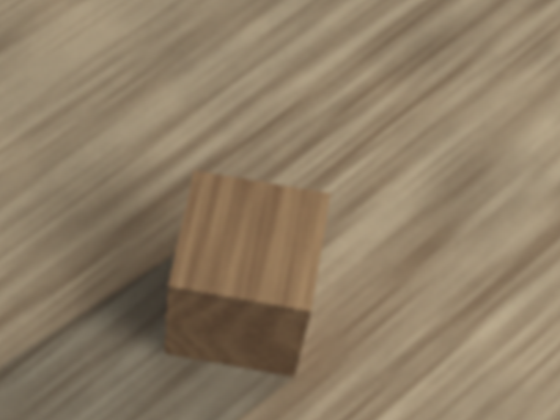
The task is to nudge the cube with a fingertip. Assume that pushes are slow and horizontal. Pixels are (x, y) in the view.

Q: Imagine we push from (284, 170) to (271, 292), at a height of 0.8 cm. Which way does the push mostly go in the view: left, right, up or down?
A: down

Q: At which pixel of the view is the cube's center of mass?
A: (245, 275)

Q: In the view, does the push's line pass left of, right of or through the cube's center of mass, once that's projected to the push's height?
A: Right of it

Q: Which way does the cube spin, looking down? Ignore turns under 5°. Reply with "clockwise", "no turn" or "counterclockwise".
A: clockwise
